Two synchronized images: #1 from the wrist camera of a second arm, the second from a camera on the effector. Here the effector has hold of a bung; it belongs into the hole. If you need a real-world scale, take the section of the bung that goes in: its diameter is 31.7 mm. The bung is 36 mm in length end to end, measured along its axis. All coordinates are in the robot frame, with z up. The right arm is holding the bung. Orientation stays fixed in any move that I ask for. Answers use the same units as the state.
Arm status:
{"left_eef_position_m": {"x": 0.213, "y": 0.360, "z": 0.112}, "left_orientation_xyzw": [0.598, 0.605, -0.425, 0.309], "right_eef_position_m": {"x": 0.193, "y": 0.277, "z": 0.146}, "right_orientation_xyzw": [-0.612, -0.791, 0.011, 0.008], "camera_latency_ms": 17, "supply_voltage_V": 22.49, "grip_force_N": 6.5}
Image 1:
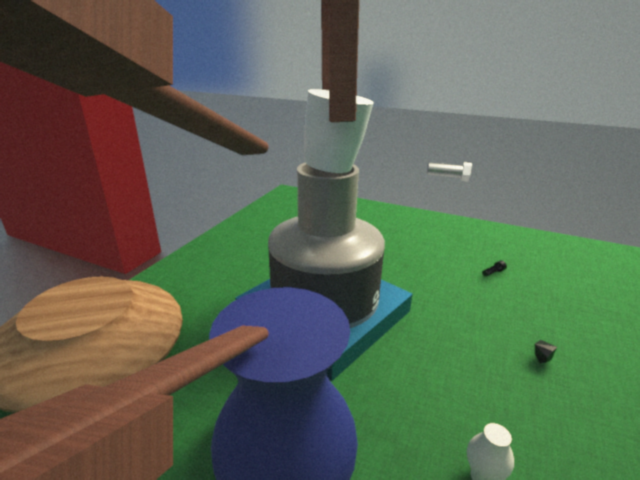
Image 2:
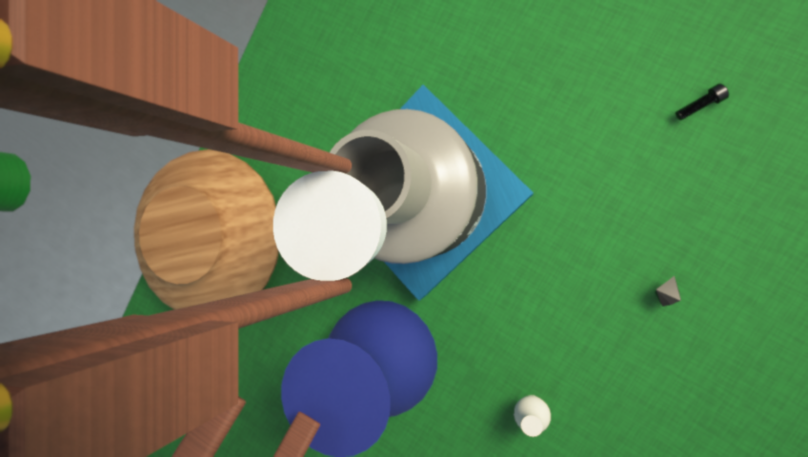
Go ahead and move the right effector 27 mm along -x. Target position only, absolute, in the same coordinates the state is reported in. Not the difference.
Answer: {"x": 0.166, "y": 0.277, "z": 0.146}
